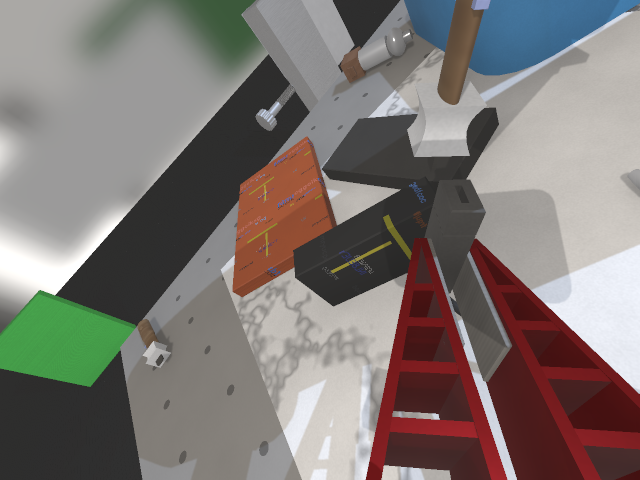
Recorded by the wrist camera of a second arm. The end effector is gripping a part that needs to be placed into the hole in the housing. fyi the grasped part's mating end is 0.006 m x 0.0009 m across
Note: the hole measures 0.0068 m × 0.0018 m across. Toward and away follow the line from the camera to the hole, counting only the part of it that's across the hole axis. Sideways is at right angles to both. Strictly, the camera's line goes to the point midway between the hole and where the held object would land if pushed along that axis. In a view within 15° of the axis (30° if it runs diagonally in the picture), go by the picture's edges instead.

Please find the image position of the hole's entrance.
[461, 193]
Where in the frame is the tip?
[430, 167]
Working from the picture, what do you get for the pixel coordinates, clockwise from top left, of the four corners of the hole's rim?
[454, 185], [461, 185], [469, 202], [461, 202]
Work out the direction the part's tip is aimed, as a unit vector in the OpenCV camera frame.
[0.08, 0.67, 0.74]
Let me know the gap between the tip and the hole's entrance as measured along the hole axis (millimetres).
4.1
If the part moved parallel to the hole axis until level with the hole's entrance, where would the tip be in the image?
[427, 180]
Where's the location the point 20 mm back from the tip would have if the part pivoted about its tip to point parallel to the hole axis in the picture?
[450, 79]
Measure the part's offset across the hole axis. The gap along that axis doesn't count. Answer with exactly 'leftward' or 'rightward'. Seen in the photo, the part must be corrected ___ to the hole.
rightward
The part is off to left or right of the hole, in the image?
Left
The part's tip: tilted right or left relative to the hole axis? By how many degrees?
1° left
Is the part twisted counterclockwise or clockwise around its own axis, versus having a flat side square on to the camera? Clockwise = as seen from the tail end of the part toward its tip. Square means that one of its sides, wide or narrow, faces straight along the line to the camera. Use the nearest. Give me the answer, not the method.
Counterclockwise
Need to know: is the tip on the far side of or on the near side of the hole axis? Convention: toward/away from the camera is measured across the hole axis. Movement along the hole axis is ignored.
Far side
